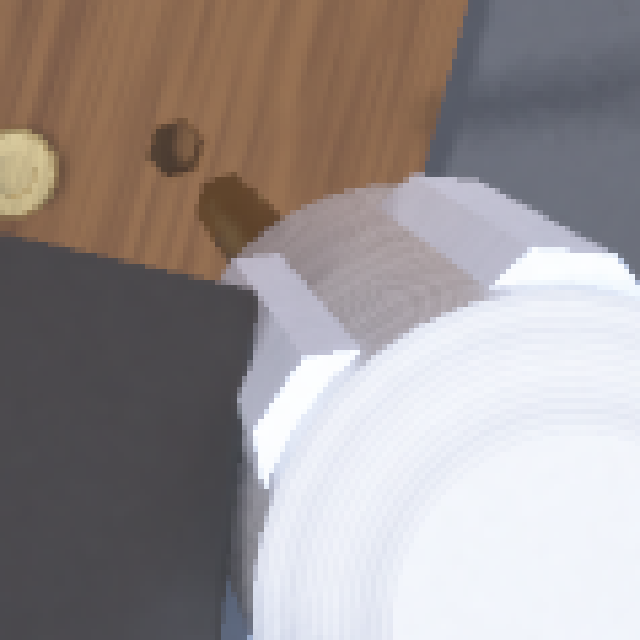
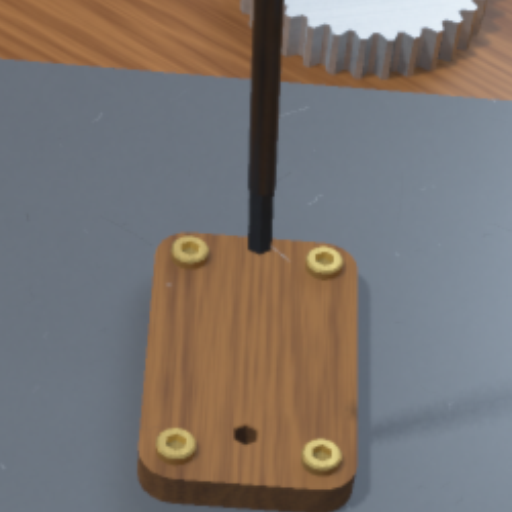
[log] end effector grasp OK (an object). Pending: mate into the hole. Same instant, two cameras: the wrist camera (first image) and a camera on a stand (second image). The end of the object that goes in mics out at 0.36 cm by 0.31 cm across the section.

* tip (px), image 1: (225, 203)
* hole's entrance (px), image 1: (176, 149)
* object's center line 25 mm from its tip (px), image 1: (258, 242)
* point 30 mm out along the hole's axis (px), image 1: (228, 196)
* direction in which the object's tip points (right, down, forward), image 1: [-0.14, 0.11, 0.98]
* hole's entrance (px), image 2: (245, 434)
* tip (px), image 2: (259, 246)
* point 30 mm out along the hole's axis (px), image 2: (263, 286)
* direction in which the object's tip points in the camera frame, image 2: [-0.01, 0.56, 0.83]
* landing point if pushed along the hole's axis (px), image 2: (238, 433)
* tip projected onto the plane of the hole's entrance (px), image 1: (162, 144)
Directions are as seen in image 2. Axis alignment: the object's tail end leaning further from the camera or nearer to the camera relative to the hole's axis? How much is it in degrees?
1° further
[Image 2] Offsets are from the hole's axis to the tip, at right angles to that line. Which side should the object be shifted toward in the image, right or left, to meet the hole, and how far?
Right, 1 mm
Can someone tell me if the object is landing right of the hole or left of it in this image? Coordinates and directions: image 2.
It's landing left of it.
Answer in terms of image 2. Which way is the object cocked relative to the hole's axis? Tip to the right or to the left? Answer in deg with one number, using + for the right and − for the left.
3
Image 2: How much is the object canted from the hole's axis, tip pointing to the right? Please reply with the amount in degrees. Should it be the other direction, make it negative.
3
